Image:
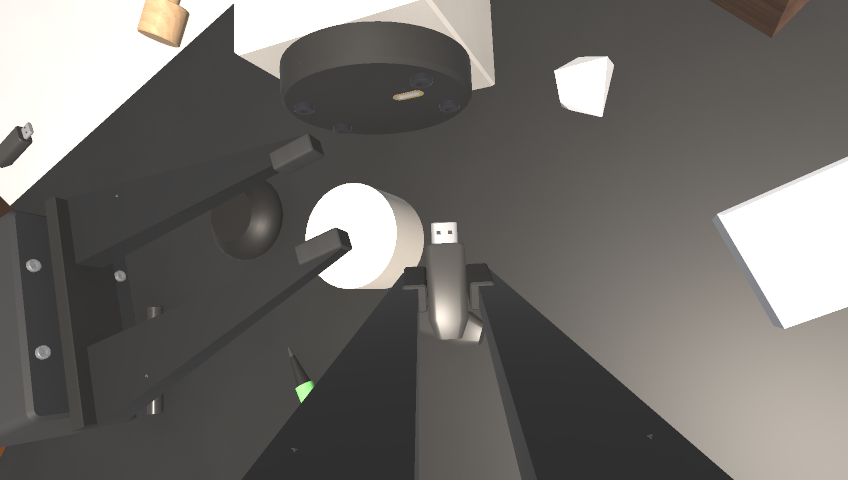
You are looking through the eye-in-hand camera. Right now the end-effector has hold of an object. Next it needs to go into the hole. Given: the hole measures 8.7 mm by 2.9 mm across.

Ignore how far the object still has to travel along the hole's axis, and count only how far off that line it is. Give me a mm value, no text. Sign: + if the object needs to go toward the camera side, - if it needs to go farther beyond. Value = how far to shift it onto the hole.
2

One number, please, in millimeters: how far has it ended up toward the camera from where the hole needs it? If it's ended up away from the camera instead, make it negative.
-2 mm

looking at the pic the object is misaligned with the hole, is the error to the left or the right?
to the right
